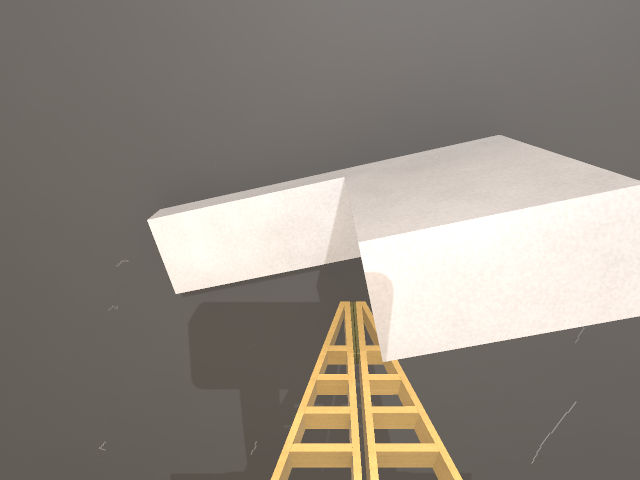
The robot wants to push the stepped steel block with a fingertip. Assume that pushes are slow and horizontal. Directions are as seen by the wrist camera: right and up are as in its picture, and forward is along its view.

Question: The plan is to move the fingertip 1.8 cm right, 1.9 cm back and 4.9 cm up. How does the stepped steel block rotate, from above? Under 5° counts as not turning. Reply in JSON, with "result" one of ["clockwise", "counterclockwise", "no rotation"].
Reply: {"result": "clockwise"}

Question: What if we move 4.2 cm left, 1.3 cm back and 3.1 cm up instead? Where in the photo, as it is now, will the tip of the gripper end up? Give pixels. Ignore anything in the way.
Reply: (231, 222)
